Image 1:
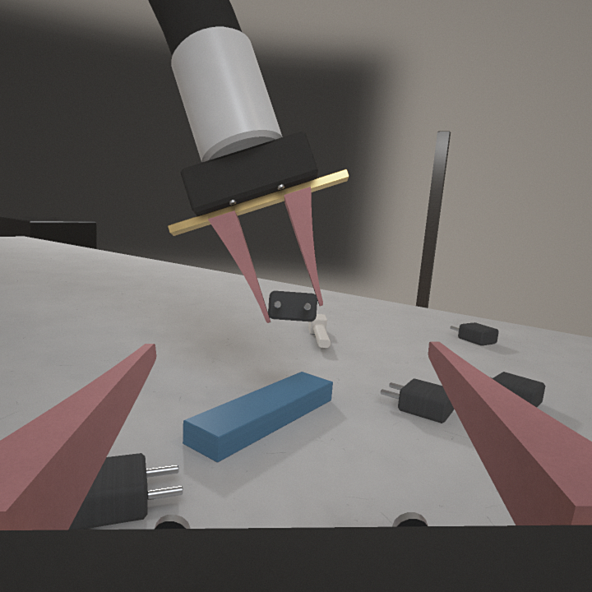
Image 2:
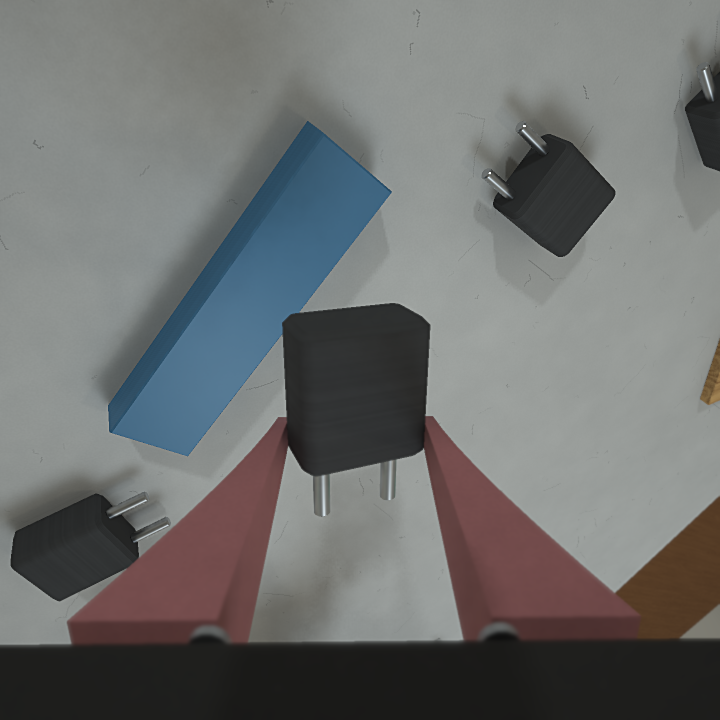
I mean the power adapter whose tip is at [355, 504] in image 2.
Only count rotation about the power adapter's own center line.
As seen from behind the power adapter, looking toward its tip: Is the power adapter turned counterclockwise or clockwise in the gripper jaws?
Counterclockwise

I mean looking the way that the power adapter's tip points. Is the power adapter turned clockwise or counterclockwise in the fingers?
Counterclockwise
